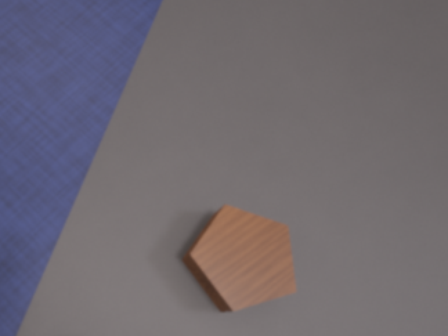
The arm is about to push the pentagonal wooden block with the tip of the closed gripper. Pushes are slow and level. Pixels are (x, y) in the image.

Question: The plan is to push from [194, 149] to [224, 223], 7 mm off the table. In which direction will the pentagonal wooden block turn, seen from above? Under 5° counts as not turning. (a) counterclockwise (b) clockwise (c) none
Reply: c
